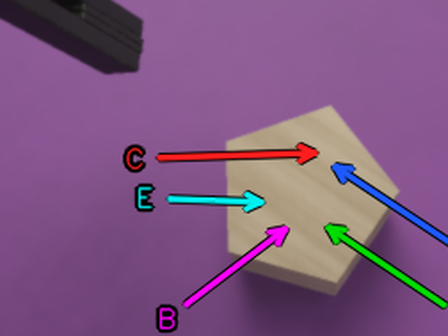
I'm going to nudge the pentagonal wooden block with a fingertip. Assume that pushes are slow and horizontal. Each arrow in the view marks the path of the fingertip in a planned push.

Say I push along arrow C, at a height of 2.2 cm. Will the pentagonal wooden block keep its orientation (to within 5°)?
No.

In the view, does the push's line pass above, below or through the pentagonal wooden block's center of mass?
Above it

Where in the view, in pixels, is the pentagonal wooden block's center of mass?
[305, 205]

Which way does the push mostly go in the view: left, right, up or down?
right

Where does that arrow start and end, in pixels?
From [159, 157] to [314, 153]
